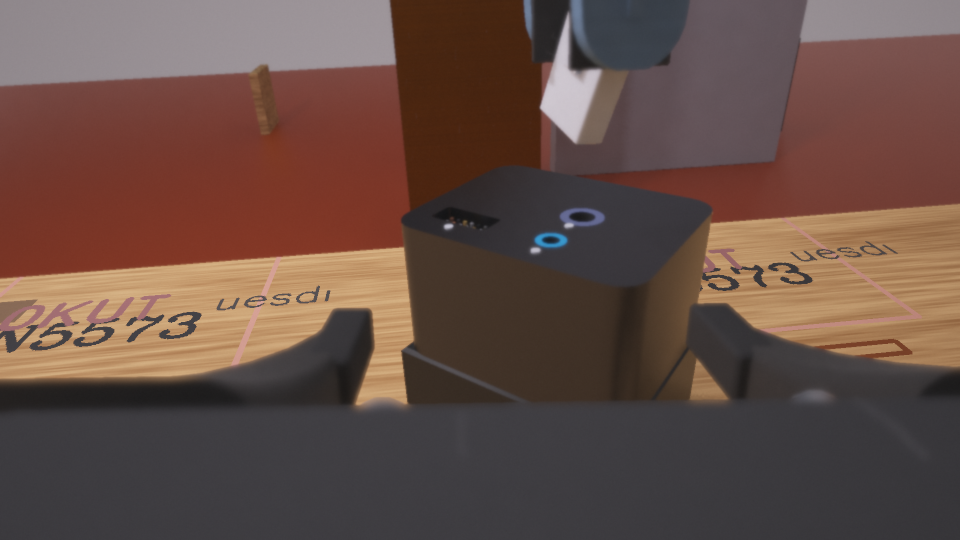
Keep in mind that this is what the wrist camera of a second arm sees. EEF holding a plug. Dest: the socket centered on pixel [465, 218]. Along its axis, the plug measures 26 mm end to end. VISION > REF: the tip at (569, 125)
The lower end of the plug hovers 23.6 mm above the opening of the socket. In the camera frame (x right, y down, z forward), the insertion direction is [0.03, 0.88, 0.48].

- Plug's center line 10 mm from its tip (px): (585, 79)
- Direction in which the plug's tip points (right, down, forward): [-0.21, 0.75, 0.63]
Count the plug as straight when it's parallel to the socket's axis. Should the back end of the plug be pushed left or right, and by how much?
Left, 14.4°
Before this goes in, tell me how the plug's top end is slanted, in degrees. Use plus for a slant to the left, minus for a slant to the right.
-14.4°
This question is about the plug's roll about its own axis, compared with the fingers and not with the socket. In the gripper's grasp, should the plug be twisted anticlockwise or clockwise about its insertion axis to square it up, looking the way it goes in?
Clockwise
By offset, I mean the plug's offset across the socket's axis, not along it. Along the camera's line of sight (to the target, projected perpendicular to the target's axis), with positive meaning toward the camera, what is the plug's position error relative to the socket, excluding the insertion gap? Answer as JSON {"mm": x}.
{"mm": 7.9}
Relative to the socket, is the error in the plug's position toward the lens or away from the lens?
Toward the lens
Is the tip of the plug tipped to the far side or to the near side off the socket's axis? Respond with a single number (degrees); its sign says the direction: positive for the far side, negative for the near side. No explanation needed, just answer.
11.0
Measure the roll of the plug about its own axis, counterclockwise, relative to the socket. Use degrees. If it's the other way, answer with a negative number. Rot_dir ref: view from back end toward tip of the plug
-28.2
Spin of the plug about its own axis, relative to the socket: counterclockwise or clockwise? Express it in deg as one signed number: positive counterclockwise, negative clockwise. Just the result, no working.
-28.2
